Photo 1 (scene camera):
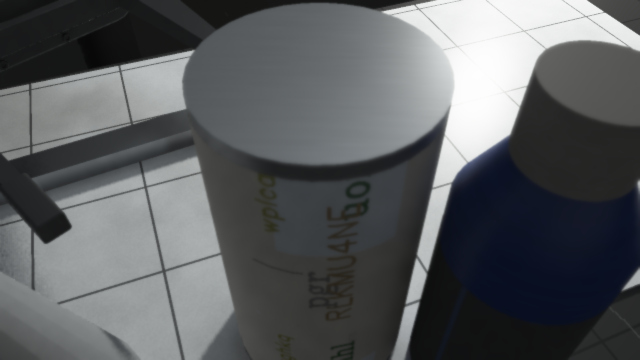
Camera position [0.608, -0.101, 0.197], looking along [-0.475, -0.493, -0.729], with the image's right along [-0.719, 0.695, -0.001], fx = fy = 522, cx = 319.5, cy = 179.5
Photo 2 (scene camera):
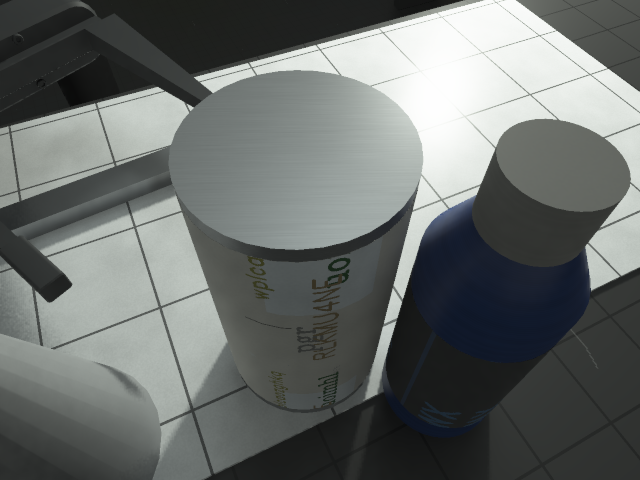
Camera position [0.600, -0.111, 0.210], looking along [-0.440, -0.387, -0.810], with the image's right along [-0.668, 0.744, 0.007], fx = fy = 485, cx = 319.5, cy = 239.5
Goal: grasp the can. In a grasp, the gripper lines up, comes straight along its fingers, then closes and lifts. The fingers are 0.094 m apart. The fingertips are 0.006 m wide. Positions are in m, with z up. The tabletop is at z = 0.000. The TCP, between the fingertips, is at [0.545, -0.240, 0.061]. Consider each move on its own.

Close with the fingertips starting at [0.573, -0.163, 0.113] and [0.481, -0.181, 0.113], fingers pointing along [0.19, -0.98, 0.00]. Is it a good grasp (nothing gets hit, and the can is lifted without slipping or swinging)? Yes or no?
Yes

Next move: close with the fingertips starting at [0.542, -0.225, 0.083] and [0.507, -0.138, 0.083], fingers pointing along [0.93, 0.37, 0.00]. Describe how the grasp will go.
A finger hits the bottle on the way in.

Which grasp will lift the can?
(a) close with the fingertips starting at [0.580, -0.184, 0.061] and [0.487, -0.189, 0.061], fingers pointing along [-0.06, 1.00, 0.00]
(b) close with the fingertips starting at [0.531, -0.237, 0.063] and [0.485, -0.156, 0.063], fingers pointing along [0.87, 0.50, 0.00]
(a)
